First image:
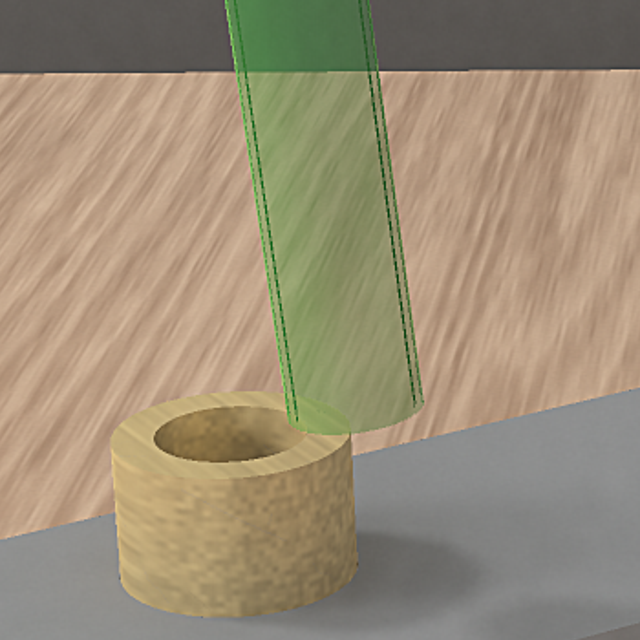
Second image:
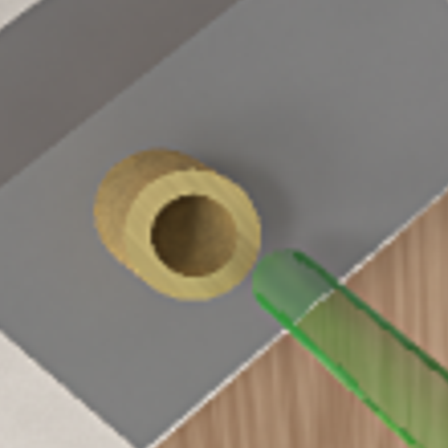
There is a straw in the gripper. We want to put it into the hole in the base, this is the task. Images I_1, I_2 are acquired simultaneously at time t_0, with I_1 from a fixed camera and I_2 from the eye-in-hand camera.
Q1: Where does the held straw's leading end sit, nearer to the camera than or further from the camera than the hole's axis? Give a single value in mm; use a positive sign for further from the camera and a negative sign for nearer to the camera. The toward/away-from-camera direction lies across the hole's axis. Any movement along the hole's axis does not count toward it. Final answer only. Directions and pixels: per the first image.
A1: -8

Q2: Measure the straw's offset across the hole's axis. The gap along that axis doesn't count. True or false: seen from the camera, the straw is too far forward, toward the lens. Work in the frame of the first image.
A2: True

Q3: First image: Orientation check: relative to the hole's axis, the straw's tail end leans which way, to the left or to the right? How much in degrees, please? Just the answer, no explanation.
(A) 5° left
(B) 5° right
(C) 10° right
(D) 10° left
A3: A

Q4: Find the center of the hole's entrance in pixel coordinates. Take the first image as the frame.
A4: [230, 433]

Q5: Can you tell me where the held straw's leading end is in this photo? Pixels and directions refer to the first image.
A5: [355, 409]

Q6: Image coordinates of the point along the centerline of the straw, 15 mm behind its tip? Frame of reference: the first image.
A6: [328, 220]

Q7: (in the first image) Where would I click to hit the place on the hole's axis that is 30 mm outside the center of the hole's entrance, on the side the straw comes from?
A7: [207, 61]

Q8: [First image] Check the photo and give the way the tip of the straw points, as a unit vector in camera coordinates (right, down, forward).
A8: [0.13, 0.93, 0.34]

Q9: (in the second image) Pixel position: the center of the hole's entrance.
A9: [195, 236]

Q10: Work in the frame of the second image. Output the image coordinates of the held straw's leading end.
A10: [287, 283]

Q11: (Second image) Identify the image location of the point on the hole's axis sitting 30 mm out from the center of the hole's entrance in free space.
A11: [288, 303]

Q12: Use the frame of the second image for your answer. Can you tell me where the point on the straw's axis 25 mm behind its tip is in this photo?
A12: [352, 340]

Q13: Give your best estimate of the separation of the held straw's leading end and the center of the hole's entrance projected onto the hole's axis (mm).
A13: 5

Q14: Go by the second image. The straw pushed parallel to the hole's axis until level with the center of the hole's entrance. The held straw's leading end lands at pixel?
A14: [274, 273]

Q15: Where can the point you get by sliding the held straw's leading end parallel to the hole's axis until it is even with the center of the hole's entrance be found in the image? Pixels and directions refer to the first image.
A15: [358, 466]

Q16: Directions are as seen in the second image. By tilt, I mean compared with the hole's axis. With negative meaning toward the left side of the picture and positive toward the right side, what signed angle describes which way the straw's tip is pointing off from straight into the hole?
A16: +5°

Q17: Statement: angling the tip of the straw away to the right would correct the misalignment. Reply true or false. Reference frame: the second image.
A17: false
